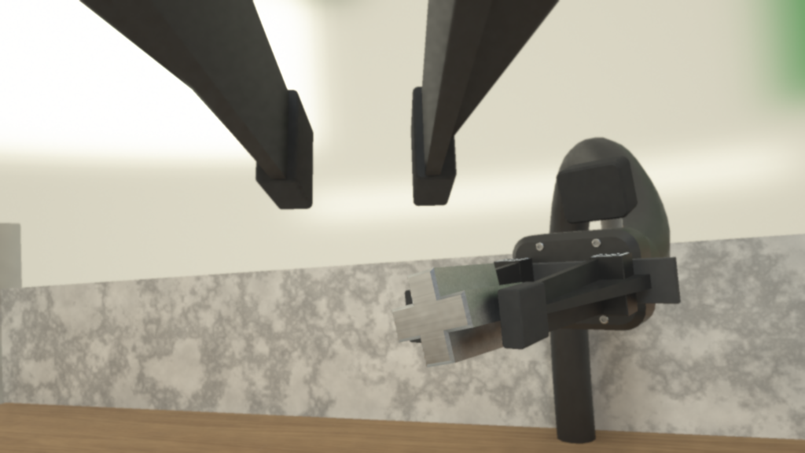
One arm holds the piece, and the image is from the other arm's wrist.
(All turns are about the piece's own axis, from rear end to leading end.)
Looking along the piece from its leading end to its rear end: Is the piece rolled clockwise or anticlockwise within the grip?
Anticlockwise
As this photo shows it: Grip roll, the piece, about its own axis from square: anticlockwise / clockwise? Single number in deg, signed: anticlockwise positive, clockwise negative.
+11.7
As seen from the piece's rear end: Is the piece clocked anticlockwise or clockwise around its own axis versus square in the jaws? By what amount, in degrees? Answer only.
Clockwise, 11.7 degrees
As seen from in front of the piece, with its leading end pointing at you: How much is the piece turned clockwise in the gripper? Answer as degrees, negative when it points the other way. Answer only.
-11.7
